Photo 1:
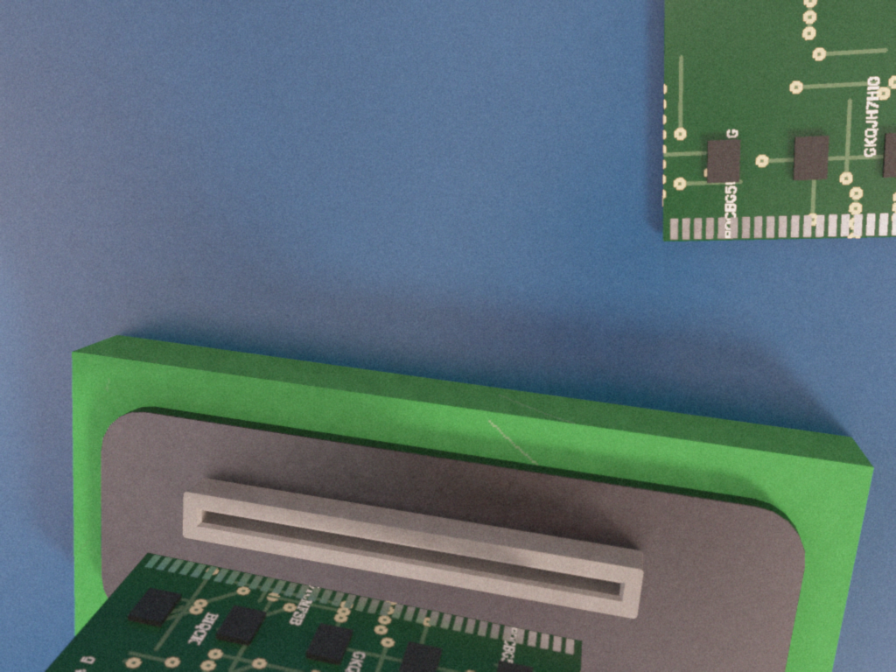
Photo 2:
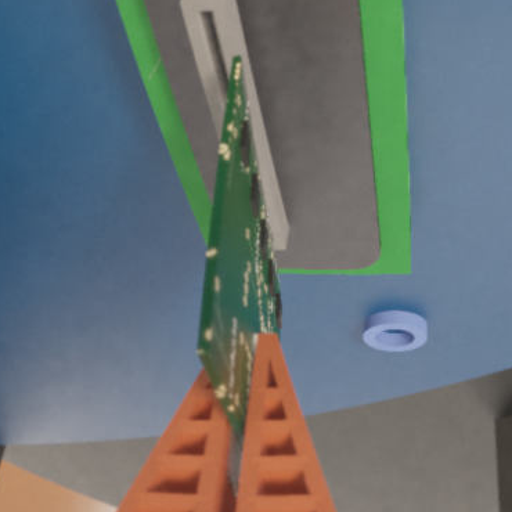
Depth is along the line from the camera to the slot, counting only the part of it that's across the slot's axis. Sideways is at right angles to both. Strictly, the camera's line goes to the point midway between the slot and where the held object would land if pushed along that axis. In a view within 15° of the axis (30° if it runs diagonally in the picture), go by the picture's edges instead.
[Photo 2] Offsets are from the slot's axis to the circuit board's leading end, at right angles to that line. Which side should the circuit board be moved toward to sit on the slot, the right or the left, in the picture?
left
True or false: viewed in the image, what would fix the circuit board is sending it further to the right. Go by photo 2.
False
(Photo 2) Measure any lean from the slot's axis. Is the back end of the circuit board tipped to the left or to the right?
right
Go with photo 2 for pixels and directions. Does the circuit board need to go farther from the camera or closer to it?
Closer to the camera, by 2.8 mm.
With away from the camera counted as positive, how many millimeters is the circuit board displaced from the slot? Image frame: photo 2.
2.8 mm
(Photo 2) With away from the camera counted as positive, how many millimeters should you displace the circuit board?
-2.8 mm
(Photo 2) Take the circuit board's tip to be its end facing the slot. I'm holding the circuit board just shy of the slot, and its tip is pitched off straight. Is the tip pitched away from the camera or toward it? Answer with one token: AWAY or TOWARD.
AWAY
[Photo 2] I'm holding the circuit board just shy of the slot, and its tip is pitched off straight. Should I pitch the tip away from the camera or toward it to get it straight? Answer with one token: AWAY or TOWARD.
TOWARD
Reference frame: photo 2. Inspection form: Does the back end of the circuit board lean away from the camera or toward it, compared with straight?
The back end leans 5° toward the camera.
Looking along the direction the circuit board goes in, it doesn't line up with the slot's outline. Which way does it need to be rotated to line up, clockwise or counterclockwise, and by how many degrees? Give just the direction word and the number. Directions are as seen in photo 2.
counterclockwise 3
